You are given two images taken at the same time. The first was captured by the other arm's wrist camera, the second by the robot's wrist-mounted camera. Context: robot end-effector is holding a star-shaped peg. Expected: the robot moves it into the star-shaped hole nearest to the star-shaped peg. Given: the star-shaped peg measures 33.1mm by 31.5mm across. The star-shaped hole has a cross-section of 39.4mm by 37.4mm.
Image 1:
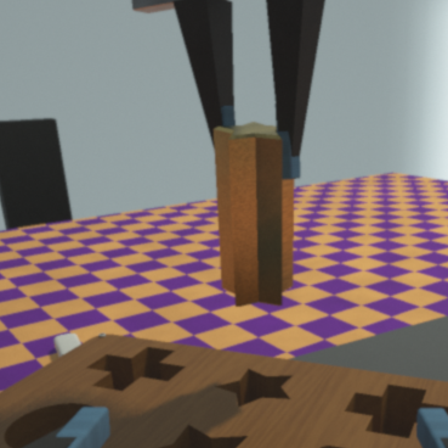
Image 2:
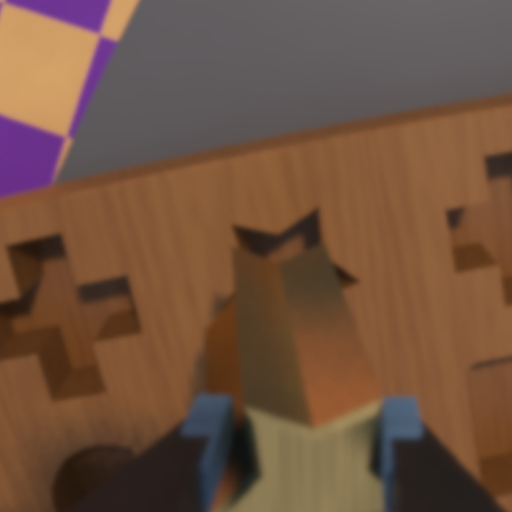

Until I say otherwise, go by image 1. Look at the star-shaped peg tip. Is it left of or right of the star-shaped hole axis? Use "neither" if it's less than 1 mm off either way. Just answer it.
right

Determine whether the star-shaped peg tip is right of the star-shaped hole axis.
yes

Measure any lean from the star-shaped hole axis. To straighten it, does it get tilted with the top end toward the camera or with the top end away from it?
Top away

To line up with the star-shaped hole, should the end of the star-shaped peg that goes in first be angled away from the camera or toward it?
toward

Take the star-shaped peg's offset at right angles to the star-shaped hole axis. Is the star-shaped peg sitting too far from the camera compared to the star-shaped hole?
Yes

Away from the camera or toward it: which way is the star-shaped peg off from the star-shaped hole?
away

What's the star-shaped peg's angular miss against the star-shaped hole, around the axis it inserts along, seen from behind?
11 degrees clockwise

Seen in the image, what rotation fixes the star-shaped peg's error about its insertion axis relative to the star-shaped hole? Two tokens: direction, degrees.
anticlockwise 11
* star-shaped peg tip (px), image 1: [257, 294]
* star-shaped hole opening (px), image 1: [257, 386]
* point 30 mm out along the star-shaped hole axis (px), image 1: [254, 328]
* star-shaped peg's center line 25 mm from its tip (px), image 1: [256, 242]
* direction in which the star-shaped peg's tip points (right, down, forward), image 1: [-0.02, 0.86, 0.50]
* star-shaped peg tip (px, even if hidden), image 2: [278, 301]
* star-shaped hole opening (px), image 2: [286, 273]
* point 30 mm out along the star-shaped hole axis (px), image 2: [285, 307]
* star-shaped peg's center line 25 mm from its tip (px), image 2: [287, 349]
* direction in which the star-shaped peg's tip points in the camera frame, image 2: [-0.16, -0.38, 0.91]
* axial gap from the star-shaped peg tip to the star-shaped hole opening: 44.4 mm
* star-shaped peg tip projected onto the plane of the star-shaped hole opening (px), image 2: [281, 251]
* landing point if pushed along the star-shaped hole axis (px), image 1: [261, 380]
